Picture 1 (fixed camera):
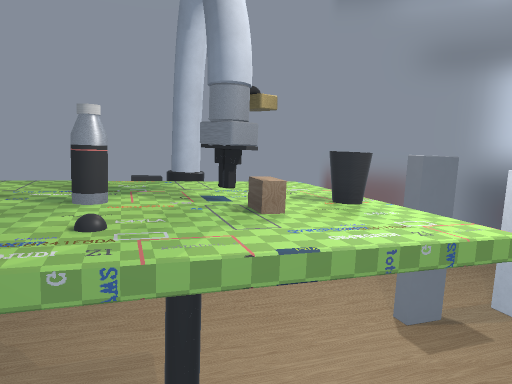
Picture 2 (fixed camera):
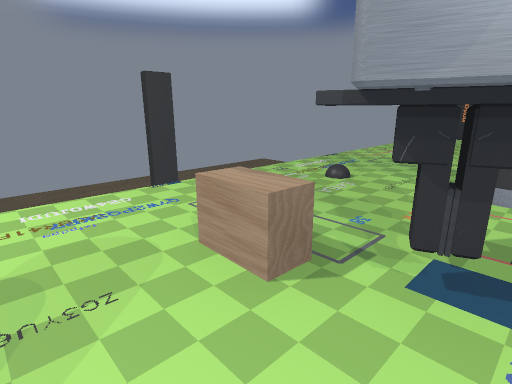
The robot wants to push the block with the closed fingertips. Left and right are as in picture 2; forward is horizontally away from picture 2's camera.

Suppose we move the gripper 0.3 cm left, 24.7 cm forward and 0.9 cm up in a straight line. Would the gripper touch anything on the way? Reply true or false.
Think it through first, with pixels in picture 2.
Path of the gripper's tip: [441, 249] to [321, 153]
Height above the table: 2.0 cm to 2.9 cm
Nothing is in the way.
Answer: false
